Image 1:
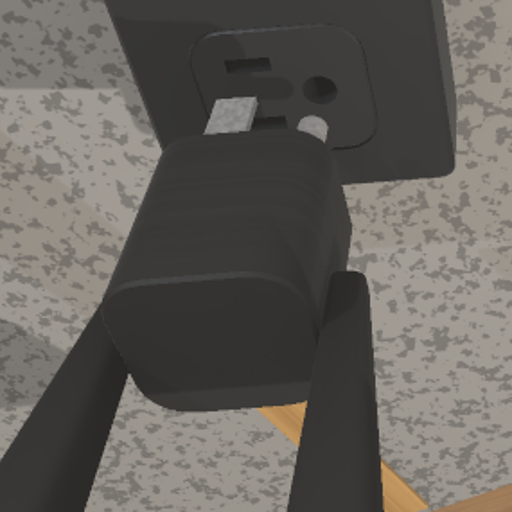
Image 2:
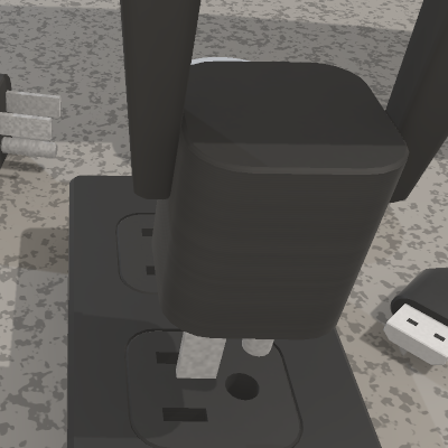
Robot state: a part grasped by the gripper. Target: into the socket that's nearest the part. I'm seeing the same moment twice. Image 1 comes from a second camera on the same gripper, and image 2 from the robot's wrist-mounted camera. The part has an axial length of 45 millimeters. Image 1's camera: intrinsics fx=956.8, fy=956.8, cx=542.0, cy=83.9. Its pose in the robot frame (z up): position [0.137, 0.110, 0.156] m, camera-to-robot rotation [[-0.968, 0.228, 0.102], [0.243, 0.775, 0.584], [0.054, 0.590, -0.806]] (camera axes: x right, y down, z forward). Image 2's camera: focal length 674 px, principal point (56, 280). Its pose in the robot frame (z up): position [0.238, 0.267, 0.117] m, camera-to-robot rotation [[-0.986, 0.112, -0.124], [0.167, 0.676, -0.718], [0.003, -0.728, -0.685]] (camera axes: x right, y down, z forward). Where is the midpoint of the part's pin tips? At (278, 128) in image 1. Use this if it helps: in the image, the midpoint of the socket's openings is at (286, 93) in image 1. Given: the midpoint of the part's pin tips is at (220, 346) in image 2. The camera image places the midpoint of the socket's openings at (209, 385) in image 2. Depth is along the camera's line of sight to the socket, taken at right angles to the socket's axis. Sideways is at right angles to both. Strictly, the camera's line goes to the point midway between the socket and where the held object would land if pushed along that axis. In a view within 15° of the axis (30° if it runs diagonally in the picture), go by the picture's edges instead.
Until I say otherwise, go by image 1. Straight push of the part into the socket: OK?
Yes. It's lined up and straight, so push it straight in.
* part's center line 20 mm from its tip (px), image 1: (255, 212)
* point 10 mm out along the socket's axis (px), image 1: (276, 128)
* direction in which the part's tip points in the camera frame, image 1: [-0.05, -0.59, 0.80]
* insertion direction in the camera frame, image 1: [-0.05, -0.59, 0.81]
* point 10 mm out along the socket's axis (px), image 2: (218, 349)
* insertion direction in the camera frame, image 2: [0.00, 0.73, 0.69]
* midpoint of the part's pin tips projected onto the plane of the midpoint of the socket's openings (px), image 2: (211, 384)
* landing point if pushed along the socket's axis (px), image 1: (287, 91)
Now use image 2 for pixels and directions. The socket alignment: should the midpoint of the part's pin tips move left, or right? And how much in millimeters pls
0.2 mm left
